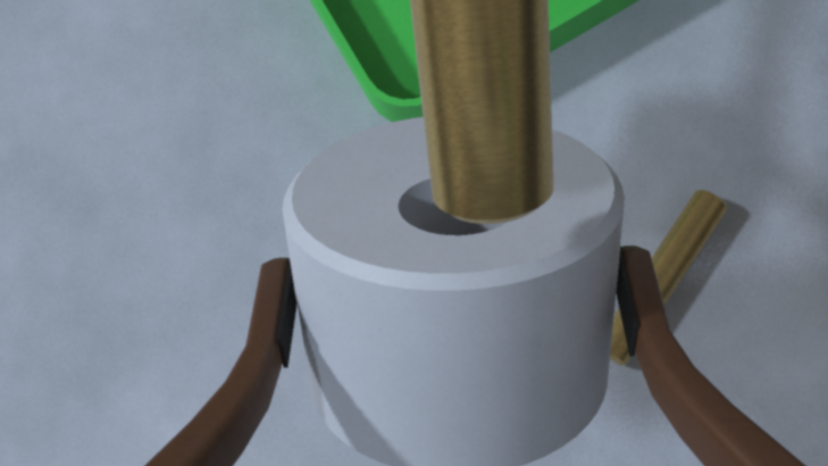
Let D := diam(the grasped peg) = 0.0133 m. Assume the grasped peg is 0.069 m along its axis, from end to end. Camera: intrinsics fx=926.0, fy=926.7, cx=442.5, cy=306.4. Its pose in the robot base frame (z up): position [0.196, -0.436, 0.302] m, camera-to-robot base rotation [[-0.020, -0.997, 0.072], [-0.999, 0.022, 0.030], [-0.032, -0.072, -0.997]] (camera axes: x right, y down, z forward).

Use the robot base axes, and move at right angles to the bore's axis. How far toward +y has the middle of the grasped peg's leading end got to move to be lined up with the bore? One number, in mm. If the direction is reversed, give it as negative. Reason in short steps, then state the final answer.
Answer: Move to the right ≈ -4.1 mm, along [0.00, -1.00, 0.01]
Move further from the camera ≈ 18.2 mm, along [0.65, -0.01, -0.76]
y: -4.1 × -1.0 + 18.2 × -0.01 = 3.9 mm
Answer: 3.9
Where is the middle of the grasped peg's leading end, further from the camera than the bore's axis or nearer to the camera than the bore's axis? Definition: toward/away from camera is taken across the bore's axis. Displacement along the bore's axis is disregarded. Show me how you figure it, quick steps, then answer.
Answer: Tip at [493, 198], bore at [458, 203]
Gap along the axis ≈ 11.0 mm
Pushed straight in, it lands at [493, 281]
Its miss has a component of 78.3 px nearer to the camera
Scale that way ≈ 4.31 px/mm
Offset = 78.3 / 4.31 = 18.2 mm
Answer: nearer
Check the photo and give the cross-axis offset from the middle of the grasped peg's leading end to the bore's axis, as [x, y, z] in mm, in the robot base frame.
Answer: [11.8, 4.0, -13.8]
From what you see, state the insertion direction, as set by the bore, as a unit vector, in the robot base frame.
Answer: [-0.76, 0.00, -0.65]
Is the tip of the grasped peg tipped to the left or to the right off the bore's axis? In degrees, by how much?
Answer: 3° right
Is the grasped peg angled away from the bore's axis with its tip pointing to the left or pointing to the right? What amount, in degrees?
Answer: 3° right
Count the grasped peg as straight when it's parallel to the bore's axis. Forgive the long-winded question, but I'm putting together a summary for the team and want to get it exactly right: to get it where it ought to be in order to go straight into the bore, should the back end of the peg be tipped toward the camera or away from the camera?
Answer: Toward
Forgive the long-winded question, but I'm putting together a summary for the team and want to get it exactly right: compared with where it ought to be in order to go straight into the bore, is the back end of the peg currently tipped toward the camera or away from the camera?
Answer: Away
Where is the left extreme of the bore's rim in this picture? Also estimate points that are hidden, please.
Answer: [398, 204]
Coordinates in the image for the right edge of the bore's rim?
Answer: [519, 201]
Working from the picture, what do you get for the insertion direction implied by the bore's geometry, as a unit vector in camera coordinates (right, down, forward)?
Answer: [0.04, 0.80, 0.59]
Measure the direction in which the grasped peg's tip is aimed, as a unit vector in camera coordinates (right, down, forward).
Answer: [0.09, 0.82, 0.57]
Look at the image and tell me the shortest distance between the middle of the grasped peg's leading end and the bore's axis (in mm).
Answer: 18.6
